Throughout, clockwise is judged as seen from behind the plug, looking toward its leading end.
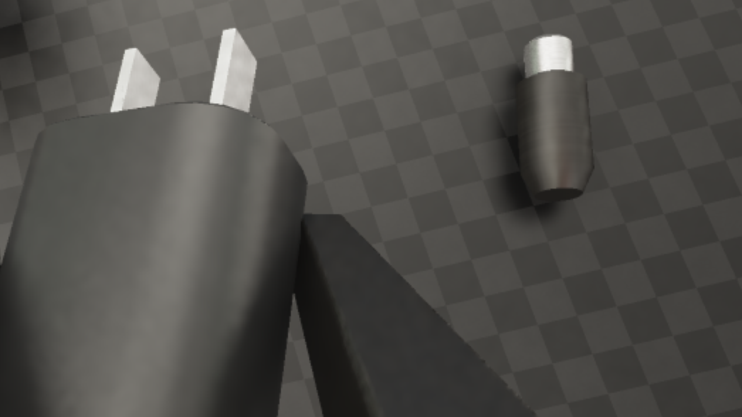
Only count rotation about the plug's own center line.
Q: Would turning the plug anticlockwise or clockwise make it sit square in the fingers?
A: Clockwise
